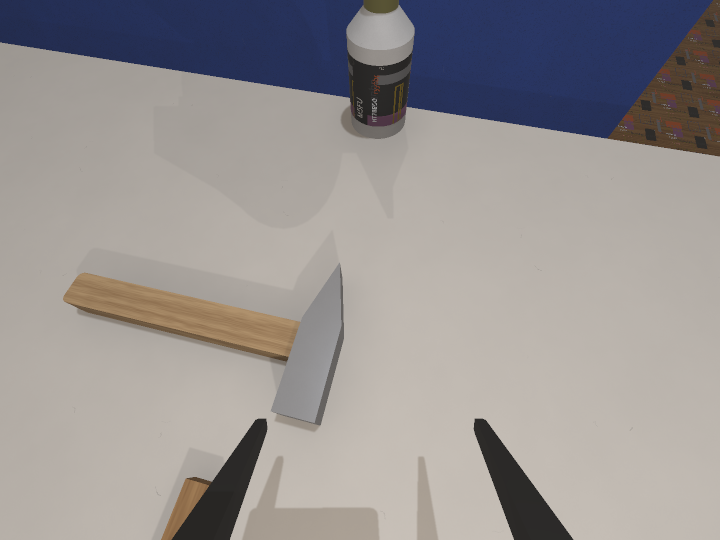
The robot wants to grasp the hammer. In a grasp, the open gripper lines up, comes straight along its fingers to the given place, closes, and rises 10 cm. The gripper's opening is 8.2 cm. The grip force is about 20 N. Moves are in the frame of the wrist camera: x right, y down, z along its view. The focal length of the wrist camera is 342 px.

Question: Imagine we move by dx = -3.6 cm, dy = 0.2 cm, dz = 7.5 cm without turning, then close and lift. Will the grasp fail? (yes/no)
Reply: yes

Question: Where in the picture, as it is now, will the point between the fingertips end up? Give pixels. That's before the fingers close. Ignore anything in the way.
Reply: [308, 371]
